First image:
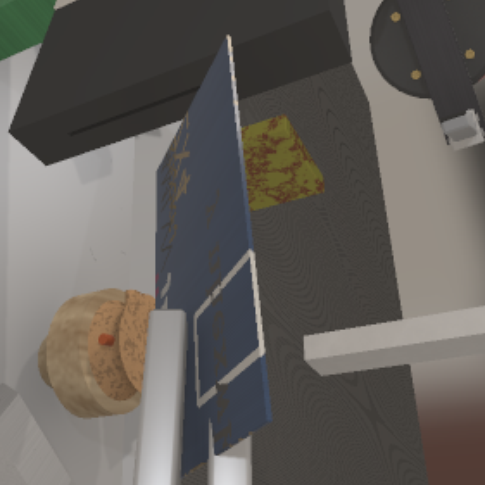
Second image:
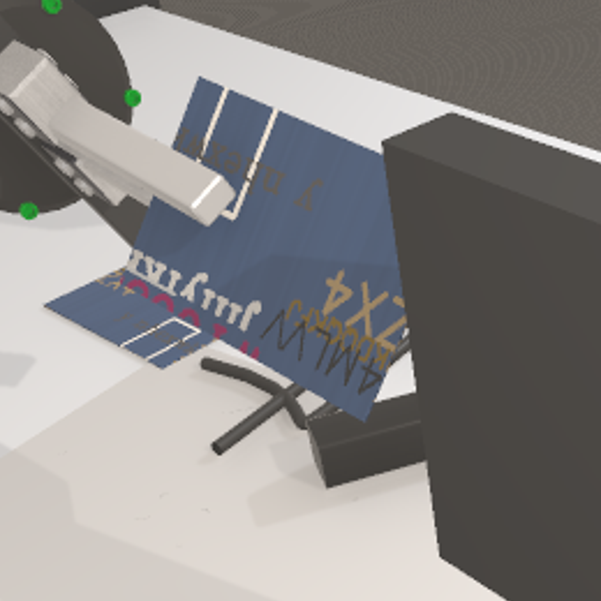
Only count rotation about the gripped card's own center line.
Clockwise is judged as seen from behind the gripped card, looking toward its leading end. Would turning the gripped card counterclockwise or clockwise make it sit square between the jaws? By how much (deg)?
22.2 degrees counterclockwise
